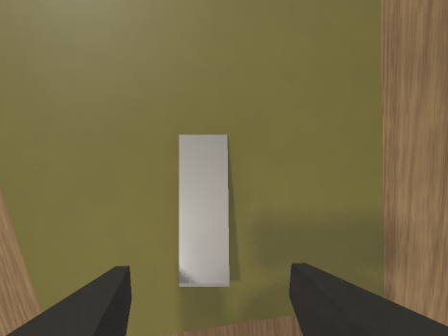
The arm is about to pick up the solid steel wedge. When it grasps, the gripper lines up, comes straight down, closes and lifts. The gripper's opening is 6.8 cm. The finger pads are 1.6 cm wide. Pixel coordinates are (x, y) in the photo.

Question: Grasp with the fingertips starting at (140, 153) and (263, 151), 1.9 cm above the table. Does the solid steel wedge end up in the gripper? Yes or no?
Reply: No
